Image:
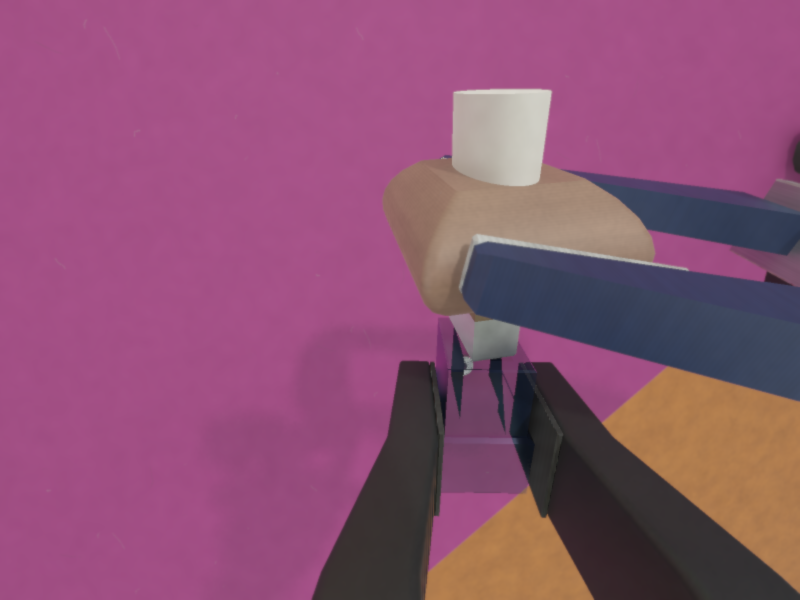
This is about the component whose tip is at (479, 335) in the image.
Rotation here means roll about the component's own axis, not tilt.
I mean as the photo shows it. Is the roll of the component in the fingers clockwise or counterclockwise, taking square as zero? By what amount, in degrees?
counterclockwise, 10 deg
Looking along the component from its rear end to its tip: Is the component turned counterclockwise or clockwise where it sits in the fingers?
counterclockwise
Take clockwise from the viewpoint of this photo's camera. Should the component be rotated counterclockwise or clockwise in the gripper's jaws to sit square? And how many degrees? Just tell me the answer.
clockwise, 10 deg
